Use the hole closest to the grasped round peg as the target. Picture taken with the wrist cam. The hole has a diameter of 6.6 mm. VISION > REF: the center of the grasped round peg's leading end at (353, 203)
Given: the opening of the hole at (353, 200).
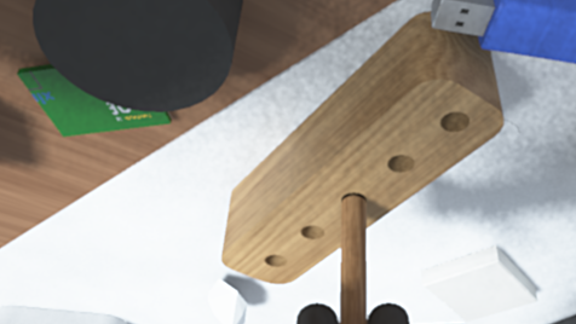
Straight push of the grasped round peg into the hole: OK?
Yes. It's lined up and straight, so slide it straight in.
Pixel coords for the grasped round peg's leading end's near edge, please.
(354, 196)
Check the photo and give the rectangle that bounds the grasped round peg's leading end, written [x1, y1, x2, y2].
[341, 196, 366, 211]
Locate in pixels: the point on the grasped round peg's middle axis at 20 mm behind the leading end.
(353, 271)
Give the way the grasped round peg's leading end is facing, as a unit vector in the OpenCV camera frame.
[0.01, -0.76, 0.65]
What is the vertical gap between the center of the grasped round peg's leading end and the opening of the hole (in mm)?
1.1 mm
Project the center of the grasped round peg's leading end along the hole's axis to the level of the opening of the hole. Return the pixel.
(353, 200)
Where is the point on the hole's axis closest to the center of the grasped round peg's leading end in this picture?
(353, 203)
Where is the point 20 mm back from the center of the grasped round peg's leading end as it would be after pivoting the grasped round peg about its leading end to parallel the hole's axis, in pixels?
(353, 271)
